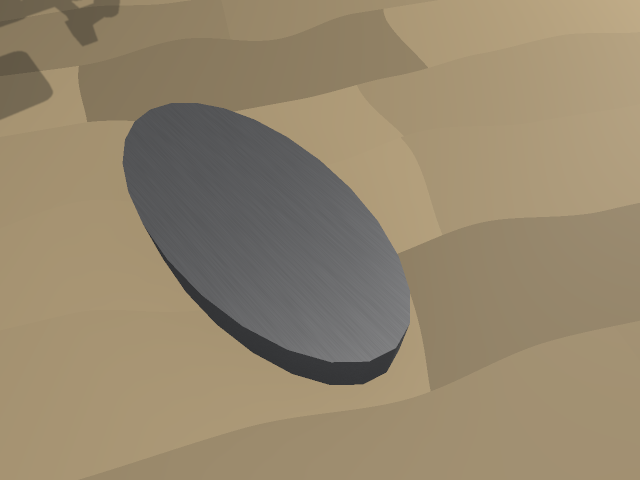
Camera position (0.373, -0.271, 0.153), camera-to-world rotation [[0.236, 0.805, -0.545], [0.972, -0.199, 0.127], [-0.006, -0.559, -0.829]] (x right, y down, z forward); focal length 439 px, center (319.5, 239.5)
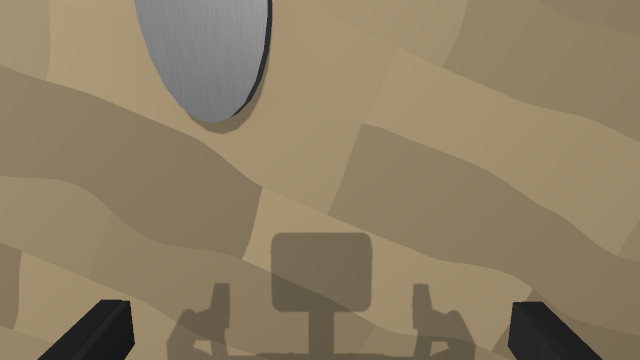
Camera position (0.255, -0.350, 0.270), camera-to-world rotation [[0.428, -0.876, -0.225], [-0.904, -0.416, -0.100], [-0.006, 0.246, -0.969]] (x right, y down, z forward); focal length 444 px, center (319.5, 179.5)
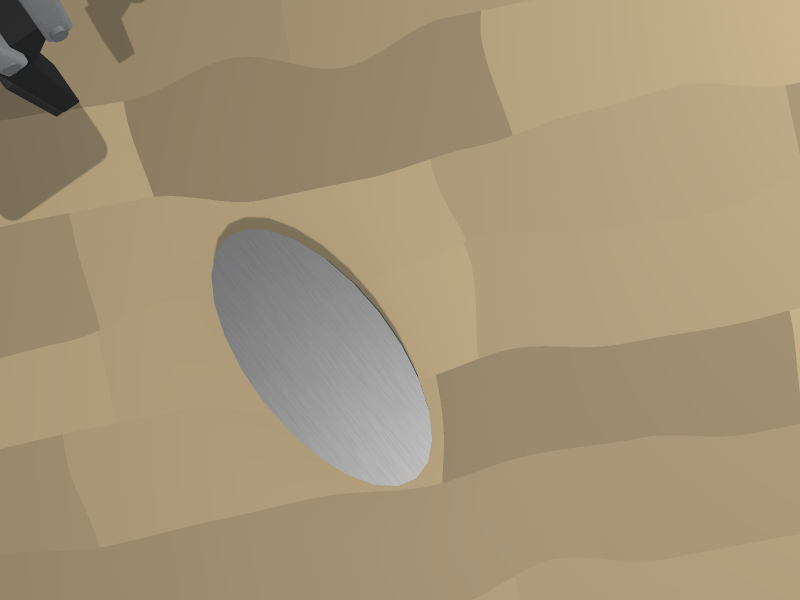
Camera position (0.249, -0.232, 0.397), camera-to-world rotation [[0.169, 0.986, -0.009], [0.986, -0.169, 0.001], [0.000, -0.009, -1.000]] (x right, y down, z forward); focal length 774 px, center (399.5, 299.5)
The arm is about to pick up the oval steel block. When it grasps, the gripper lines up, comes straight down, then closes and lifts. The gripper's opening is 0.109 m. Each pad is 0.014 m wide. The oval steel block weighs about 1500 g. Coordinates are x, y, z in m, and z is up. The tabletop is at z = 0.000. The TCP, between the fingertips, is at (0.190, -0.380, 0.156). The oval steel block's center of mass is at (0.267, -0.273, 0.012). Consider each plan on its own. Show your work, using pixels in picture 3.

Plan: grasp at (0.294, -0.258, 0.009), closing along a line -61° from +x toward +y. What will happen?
Open fingertips: (278, 470) and (449, 335)
Their height above the table: 0.009 m
Way in: clear.
The fingers overlap it by 0.015 m from their tips.
Width at the pads: 0.065 m
Once gripped, the pads press on it about 10° from head-on.
Weight: about 1500 g
Center of mass: (324, 355), 0.031 m horizontally from the middle of where it's gripped
That's more twist than the pads can resist.
Answer: It swings in the fingers, since they grip too far from its center of mass.

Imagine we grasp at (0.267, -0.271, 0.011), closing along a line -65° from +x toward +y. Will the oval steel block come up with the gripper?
Open fingertips: (238, 417) and (418, 292)
Their height above the table: 0.011 m
Way in: clear.
The fingers overlap it by 0.013 m from their tips.
Width at the pads: 0.070 m
Once gripped, the pads press on it head-on.
Weight: about 1500 g
Center of mass: (324, 355), 0.001 m horizontally from the middle of where it's gripped
The pads can hold that.
Answer: Yes.

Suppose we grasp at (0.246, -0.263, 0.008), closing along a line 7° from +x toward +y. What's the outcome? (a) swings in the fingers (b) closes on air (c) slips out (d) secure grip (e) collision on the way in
Open fingertips: (306, 207) and (369, 415)
Their height above the table: 0.008 m
Way in: a finger hits the oval steel block at (354, 424).
Answer: e

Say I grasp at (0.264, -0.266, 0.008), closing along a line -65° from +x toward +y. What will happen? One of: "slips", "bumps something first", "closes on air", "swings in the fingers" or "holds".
Open fingertips: (249, 408) and (427, 284)
Their height above the table: 0.008 m
Way in: clear.
The fingers overlap it by 0.016 m from their tips.
Width at the pads: 0.070 m
Once gripped, the pads press on it head-on.
Weight: about 1500 g
Center of mass: (324, 355), 0.000 m horizontally from the middle of where it's gripped
The pads can hold that.
Answer: holds
